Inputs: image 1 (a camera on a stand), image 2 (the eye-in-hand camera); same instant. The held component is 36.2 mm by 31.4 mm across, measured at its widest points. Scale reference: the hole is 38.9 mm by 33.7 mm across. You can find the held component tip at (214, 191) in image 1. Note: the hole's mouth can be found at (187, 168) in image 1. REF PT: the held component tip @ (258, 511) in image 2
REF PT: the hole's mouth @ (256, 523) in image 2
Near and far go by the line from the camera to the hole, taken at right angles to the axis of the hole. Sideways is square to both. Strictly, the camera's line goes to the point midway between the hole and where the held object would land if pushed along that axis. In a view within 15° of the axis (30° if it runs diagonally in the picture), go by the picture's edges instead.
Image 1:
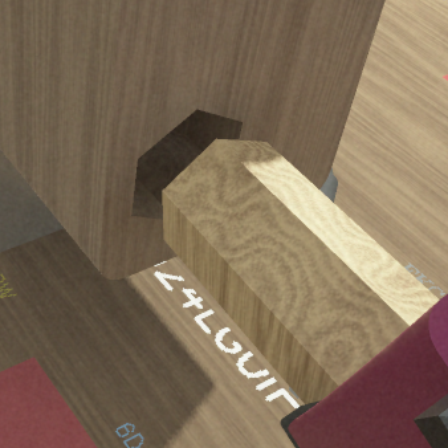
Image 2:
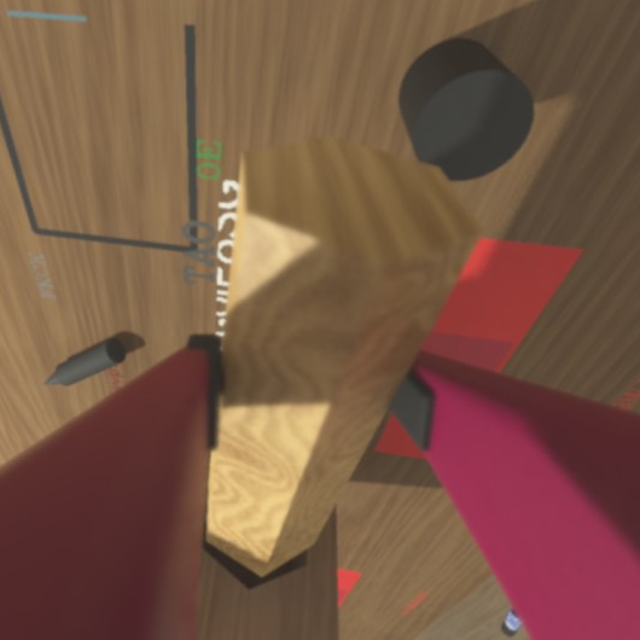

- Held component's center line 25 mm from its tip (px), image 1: (274, 252)
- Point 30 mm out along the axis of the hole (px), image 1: (257, 238)
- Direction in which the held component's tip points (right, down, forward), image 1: [-0.48, -0.63, 0.60]
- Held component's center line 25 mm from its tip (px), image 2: (270, 471)
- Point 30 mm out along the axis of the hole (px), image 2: (265, 478)
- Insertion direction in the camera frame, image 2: [-0.05, 0.73, 0.68]
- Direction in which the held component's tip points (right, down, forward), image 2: [-0.08, 0.72, 0.68]
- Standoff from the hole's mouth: 11.8 mm
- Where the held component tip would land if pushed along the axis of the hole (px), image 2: (255, 527)
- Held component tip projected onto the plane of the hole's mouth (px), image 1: (187, 165)
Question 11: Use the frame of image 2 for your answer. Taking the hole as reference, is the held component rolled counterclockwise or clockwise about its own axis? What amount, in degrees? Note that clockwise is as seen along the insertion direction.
Counterclockwise, 9 deg
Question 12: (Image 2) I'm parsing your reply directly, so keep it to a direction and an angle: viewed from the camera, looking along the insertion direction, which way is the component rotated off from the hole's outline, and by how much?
counterclockwise 9°
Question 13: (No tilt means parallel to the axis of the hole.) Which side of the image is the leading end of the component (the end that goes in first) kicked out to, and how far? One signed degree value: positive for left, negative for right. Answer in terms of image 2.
2°
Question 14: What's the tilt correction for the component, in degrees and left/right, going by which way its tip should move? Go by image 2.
2° right
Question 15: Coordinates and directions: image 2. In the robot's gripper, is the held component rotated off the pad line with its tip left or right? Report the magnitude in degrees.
Left, 5 deg
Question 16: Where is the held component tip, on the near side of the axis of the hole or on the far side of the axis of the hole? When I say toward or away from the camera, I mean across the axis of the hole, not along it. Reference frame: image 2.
Near side
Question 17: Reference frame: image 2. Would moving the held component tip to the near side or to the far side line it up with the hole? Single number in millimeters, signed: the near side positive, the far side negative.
-1.2
